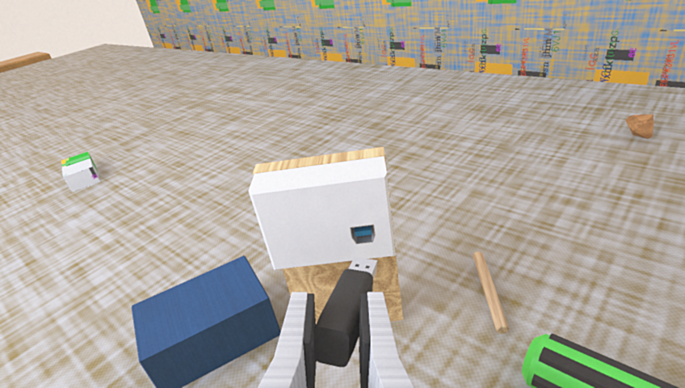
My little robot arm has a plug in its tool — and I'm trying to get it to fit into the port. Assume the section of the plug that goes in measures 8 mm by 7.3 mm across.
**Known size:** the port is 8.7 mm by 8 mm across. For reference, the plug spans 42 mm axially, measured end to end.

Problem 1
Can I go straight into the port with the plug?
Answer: Not yet. Swing the plug's back end 14° right and 14° away from the camera, pivoting on its leading end. Roll it 9° counterclockwise, as seen from its back end. Then slide it straight in.
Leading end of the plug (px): [365, 267]
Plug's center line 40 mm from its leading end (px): [333, 341]
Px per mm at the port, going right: 2.6
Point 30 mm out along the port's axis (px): [367, 291]
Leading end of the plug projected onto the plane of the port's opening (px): [363, 235]
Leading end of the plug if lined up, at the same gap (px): [365, 267]
